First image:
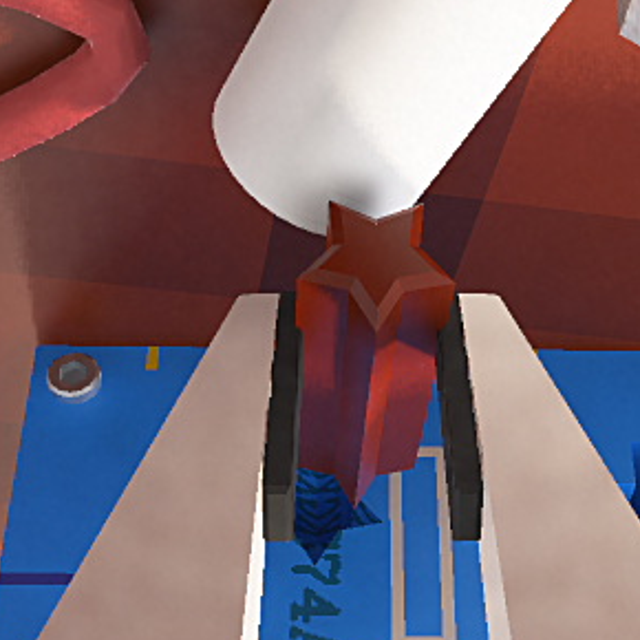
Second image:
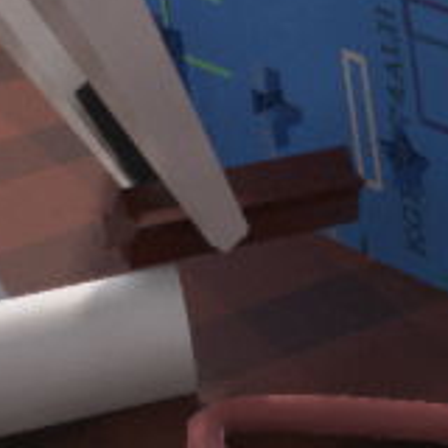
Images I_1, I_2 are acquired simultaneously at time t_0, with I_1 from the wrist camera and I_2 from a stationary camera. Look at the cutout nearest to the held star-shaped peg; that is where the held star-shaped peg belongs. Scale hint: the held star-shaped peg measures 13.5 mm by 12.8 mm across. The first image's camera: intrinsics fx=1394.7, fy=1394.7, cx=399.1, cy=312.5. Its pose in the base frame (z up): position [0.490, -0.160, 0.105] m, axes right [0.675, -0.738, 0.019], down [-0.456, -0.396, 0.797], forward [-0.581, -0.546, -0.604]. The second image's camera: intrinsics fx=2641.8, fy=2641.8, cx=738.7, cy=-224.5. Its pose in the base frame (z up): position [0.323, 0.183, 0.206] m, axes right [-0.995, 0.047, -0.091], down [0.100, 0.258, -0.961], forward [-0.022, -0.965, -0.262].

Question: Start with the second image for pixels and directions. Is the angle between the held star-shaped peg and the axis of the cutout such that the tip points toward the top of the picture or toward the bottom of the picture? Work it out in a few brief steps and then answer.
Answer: Tip at (350, 182)
30 mm back along its center line: (199, 213)
If it were straight, that would be at (203, 243)
The difference has a component of 29.4 px toward the top of the picture
At about 5.96 px/mm, that's 29.4 / 5.96 = 4.9 mm
Its tail end leans asin(4.9 / 30) = 9° that way, so its tip points toward the bottom of the picture
Answer: down
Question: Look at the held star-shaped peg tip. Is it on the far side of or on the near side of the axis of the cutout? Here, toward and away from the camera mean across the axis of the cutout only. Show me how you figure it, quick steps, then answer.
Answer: The second image: tip at (350, 182), cutout at (405, 164)
The first image: tip at (354, 452), cutout at (315, 502)
Let g be the gap along the axis, d the offset away from the second image's camera, and s the offset downward in the second image
s ≈ -0.7 mm
In the second image it looks 10.1 mm out along the axis: 0.87 g + 0.5 d = 10.1
In the first image it looks 4.4 mm across the axis (right is positive): 0.91 d - 0.42 s = 4.4
Solving: g = 9.0 mm, d = 4.5 mm
Answer: far side
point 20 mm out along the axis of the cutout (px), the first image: (314, 409)
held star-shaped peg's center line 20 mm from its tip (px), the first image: (362, 379)
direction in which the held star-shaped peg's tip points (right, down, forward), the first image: [-0.07, 0.46, 0.89]
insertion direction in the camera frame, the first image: [-0.04, 0.60, 0.80]
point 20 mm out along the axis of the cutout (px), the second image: (311, 203)
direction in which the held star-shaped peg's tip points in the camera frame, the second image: [0.75, -0.07, 0.65]
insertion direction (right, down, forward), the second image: [0.73, -0.24, 0.64]
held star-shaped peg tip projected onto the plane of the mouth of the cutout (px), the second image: (392, 165)
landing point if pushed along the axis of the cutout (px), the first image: (353, 492)
